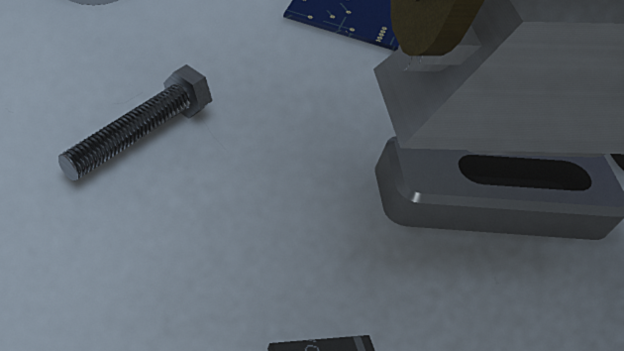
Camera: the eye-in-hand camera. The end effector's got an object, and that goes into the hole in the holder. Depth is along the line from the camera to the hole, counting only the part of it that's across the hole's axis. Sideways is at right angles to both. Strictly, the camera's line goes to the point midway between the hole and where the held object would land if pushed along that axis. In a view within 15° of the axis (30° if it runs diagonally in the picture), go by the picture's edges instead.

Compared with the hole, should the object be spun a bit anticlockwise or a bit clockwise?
clockwise

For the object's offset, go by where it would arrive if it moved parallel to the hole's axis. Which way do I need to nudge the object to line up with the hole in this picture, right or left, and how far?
Right, 3 mm

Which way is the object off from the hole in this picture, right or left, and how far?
Left, 3 mm

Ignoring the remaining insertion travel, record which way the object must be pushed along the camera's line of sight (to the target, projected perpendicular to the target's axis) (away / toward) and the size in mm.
Away, 28 mm
